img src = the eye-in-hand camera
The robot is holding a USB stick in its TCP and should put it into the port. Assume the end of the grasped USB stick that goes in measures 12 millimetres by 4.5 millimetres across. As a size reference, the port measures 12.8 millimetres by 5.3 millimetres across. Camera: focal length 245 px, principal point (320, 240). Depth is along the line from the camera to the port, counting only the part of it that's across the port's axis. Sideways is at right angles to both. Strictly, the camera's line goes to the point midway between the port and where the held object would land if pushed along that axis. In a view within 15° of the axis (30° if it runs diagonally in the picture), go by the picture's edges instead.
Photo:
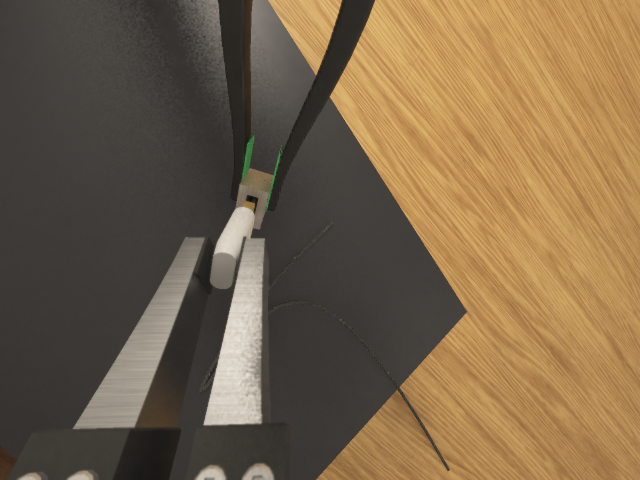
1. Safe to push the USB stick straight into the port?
Yes. It's lined up and straight, so guide it straight in.
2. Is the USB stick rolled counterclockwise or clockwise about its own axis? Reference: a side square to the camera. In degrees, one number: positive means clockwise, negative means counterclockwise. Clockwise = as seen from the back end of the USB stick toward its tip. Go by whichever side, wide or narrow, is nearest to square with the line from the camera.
-10
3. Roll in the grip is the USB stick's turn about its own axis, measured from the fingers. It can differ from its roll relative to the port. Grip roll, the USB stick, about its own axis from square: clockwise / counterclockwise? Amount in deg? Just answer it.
clockwise, 16 degrees
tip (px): (248, 213)
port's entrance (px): (250, 208)
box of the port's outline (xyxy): [242, 194, 258, 221]
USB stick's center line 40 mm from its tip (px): (223, 270)
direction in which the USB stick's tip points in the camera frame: [-0.05, -0.55, 0.83]
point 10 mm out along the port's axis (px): (245, 218)
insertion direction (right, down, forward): [-0.05, -0.55, 0.83]
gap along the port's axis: 5 mm
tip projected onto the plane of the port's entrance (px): (250, 208)
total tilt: 0 degrees
